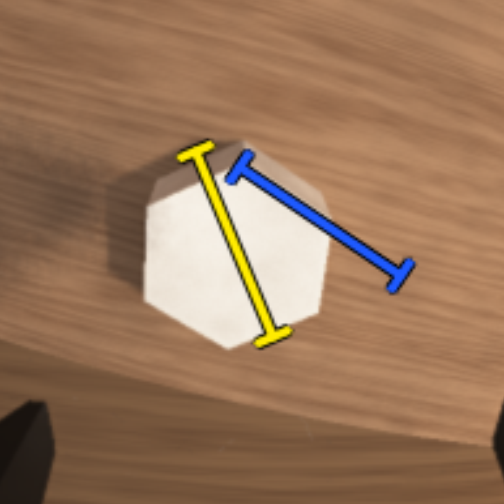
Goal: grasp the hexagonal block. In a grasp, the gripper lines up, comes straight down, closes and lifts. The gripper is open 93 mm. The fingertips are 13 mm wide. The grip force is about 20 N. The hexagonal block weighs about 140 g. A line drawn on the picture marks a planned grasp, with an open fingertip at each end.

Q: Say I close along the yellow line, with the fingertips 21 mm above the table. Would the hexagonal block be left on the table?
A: No.
